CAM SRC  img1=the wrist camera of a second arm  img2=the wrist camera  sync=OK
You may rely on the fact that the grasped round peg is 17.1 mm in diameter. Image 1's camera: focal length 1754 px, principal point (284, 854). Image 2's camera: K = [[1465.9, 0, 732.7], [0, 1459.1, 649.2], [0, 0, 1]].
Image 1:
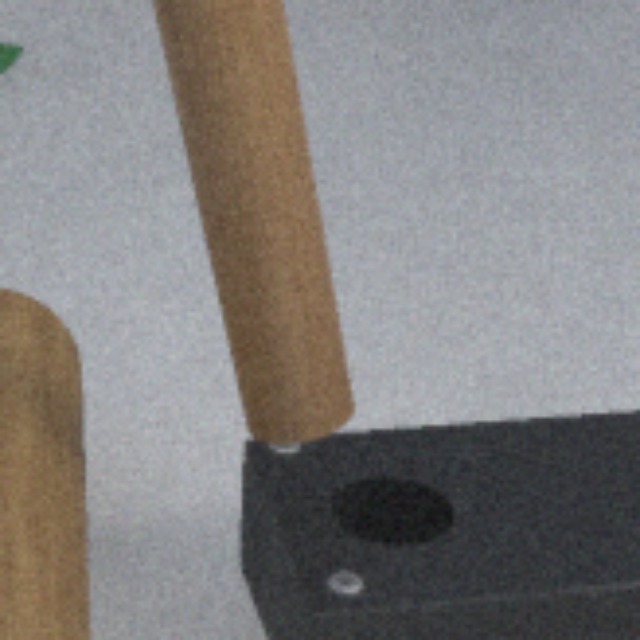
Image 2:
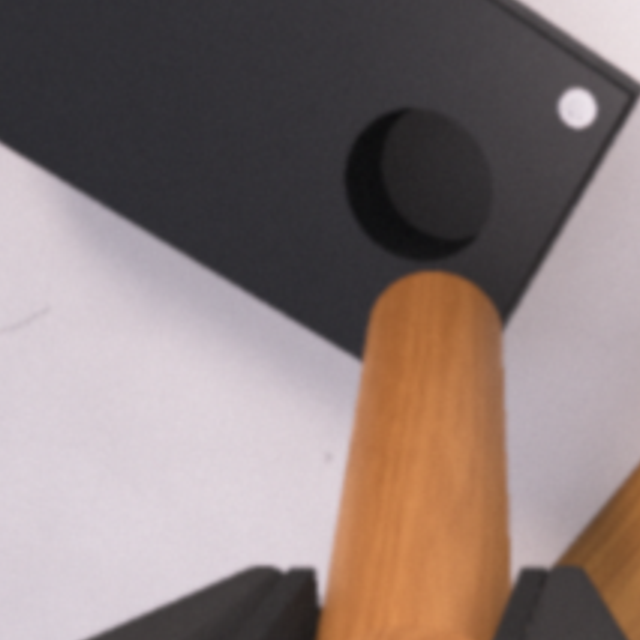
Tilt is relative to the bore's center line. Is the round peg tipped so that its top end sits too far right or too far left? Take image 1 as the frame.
left

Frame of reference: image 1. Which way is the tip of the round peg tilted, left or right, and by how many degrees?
Right, 13 degrees

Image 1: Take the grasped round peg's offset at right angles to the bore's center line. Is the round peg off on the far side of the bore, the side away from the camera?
Yes

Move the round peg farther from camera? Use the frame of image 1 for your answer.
No

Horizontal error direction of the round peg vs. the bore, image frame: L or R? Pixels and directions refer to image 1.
L

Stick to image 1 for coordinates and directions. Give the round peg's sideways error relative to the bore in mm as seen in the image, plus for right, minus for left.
-15.3 mm
